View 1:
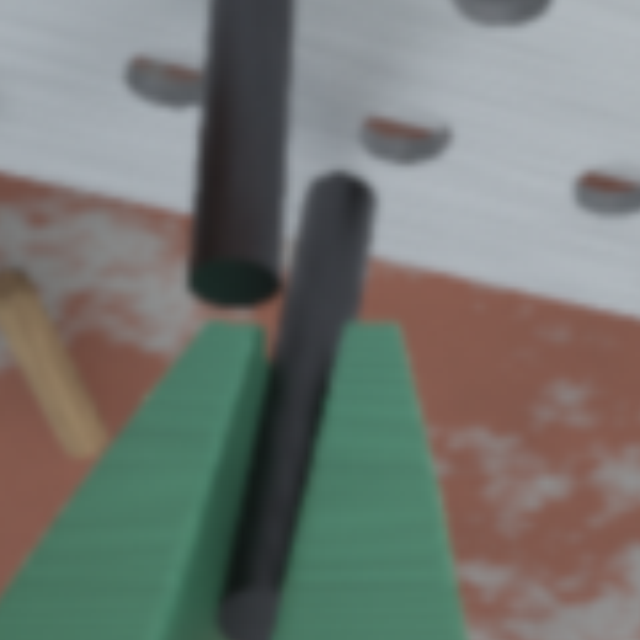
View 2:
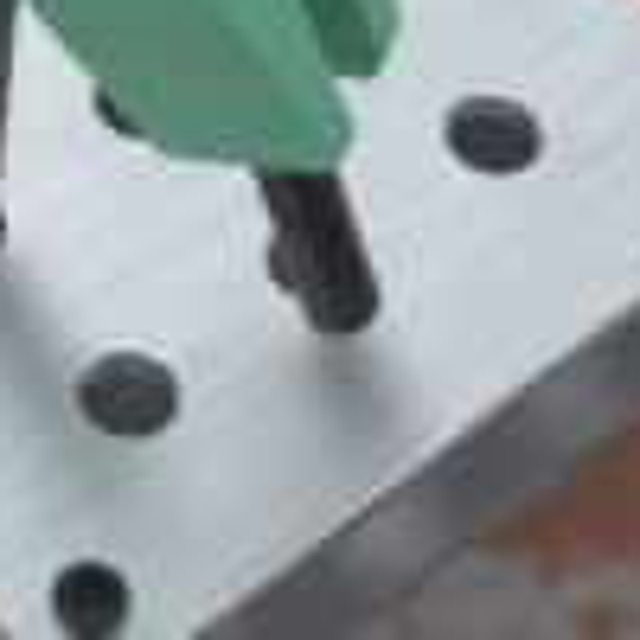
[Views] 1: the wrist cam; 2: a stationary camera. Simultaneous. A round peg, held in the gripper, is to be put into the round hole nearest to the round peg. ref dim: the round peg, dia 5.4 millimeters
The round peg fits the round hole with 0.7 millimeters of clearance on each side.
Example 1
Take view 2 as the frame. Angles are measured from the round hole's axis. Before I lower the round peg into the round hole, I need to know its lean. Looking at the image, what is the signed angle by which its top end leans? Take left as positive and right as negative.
19°
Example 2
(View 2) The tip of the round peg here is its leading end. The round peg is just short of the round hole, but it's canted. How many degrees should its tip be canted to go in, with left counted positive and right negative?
+19°
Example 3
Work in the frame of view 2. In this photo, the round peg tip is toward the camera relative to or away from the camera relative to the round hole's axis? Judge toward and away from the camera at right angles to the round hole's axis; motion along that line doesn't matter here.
Toward
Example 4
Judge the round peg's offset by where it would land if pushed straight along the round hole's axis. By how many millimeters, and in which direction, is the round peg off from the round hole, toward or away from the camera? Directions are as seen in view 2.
5.4 mm toward the camera
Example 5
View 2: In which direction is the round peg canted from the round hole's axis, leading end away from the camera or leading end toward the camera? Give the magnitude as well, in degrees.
Toward, 1 degree
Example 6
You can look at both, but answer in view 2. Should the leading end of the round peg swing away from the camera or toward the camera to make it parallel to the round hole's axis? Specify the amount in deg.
Away, 1 degree
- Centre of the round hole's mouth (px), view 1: (404, 136)
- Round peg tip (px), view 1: (341, 201)
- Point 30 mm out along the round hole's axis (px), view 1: (399, 507)
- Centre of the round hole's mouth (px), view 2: (315, 261)
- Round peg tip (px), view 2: (342, 304)
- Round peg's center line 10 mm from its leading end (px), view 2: (307, 204)
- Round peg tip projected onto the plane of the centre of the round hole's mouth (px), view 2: (338, 333)
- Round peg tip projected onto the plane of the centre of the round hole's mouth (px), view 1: (342, 166)
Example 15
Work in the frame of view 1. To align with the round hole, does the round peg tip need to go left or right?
Right
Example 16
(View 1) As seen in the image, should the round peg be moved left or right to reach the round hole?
Right
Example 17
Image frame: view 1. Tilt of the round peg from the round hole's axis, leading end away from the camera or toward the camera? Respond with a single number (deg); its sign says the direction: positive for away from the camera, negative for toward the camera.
19
